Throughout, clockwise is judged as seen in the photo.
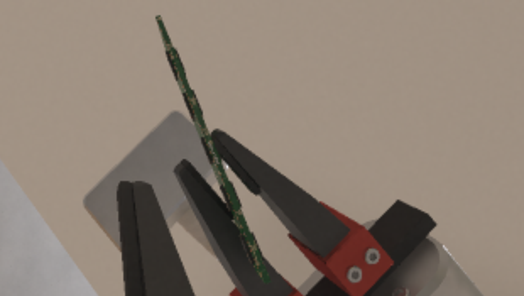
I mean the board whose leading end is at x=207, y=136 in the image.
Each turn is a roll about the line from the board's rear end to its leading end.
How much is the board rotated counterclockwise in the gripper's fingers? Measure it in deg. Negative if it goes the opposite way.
-23

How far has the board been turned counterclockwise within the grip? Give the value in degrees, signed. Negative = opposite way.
-23
